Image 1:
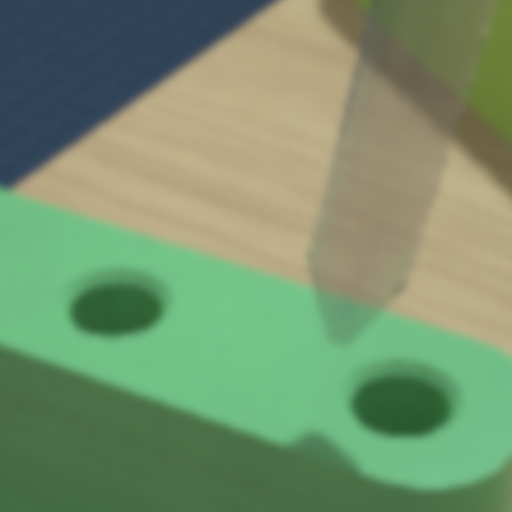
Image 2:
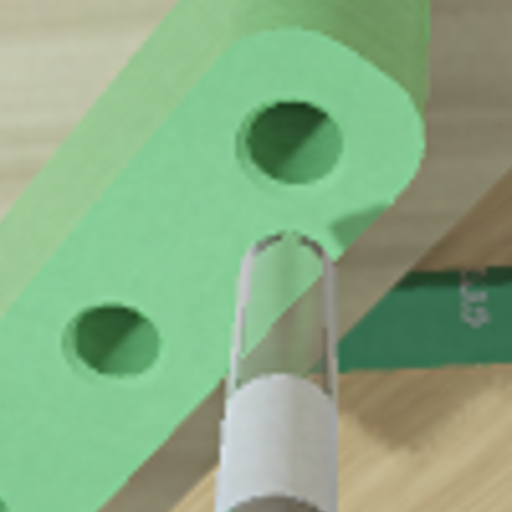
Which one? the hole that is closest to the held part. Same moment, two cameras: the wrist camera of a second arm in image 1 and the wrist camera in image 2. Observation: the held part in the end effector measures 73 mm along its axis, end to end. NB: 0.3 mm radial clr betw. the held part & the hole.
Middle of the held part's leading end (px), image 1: (338,338)
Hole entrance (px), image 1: (401,397)
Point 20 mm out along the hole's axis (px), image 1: (417,209)
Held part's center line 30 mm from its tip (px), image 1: (426,27)
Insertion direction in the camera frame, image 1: [-0.01, 0.75, 0.67]
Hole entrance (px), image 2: (293,148)
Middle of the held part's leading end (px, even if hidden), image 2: (288,244)
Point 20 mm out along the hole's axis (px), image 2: (275,260)
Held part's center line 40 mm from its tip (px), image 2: (279,446)
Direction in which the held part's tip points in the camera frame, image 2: [0.00, -0.53, 0.85]
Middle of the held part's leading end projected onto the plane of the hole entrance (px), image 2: (295,203)
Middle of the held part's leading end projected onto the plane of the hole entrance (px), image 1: (334,404)
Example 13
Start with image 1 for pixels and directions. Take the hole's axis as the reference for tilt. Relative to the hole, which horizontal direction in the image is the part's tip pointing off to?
Left
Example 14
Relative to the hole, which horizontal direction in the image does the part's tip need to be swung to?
Right
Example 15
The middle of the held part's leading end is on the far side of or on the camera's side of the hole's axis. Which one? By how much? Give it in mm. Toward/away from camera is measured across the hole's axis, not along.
Camera's side, 2 mm
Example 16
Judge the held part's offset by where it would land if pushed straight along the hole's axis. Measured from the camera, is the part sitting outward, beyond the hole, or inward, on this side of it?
Inward
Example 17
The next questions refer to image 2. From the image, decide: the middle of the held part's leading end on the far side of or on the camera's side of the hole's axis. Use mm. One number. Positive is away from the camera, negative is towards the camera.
6
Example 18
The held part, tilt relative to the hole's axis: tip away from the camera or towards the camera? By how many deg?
Away, 10 degrees
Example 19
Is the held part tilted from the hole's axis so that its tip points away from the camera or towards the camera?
Away
